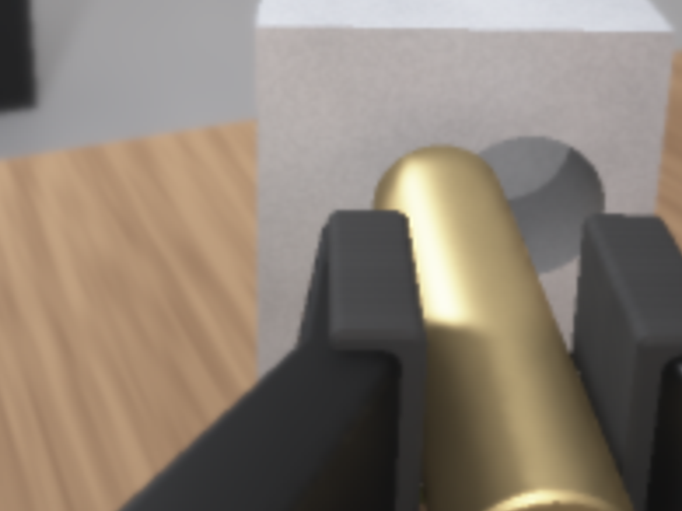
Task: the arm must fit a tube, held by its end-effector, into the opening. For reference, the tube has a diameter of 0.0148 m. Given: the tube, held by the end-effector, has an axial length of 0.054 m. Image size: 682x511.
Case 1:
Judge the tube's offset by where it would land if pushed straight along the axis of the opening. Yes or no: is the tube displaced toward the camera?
Yes

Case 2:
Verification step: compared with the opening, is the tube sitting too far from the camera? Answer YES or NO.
NO

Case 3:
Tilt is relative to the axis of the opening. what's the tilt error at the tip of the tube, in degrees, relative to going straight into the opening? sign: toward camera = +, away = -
+2°

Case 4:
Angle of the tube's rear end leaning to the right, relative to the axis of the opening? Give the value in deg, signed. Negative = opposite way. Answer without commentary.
2
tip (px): [437, 204]
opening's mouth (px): [526, 207]
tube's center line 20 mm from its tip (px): [467, 305]
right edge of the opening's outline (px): [603, 187]
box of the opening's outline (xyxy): [448, 136, 604, 275]
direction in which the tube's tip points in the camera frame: [-0.04, -0.32, 0.95]
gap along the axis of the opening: 8 mm
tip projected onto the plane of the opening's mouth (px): [431, 171]
